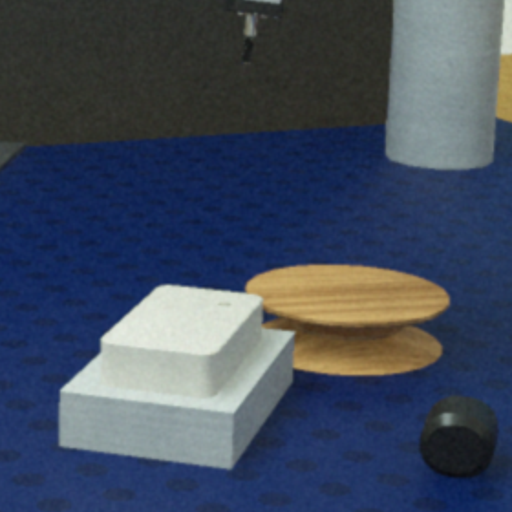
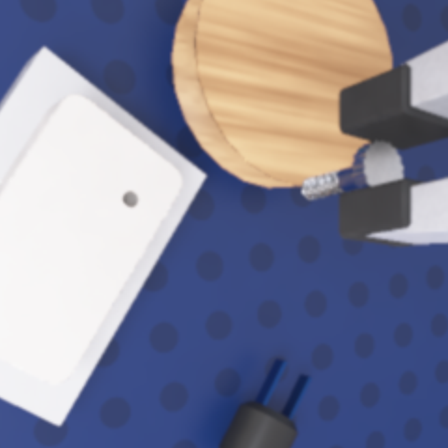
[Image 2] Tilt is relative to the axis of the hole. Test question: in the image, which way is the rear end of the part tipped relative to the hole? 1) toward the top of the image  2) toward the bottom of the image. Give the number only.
1

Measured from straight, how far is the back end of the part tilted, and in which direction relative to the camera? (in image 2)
9°, away from the camera

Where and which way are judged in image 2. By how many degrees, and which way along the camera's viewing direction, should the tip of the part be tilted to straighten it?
9° away from the camera

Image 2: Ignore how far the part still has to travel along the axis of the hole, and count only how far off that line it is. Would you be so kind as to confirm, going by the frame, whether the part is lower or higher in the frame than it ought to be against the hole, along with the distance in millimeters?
Lower, 4.7 mm

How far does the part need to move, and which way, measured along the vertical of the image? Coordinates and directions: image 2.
4.7 mm toward the top

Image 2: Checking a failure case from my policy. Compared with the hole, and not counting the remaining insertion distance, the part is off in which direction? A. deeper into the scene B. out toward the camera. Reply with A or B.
A

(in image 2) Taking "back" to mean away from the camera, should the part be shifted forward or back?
forward

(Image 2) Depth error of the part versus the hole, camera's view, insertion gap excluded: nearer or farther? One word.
farther
